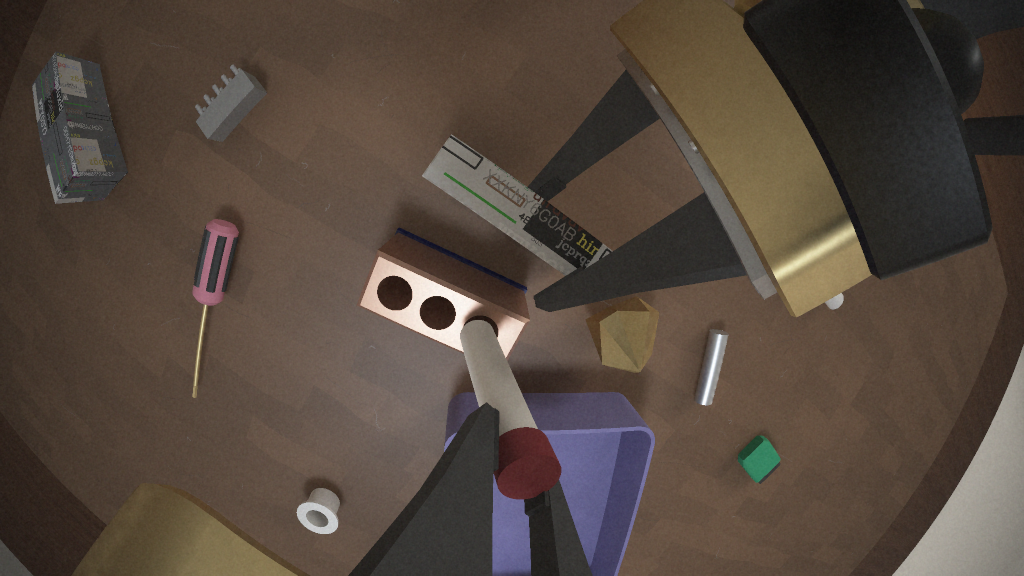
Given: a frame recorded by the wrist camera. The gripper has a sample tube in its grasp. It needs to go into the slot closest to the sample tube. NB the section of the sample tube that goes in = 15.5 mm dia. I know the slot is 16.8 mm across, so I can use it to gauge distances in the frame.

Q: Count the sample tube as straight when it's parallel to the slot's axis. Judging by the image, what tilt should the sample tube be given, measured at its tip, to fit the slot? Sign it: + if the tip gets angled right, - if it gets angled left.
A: 12°
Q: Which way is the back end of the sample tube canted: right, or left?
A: It's canted right.
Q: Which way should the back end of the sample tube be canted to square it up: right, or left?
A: It should be canted left.
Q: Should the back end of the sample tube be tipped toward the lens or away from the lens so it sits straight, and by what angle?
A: Toward the lens, 3°
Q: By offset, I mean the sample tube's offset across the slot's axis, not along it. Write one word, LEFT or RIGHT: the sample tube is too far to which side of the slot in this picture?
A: LEFT
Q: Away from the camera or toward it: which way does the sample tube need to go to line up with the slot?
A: away
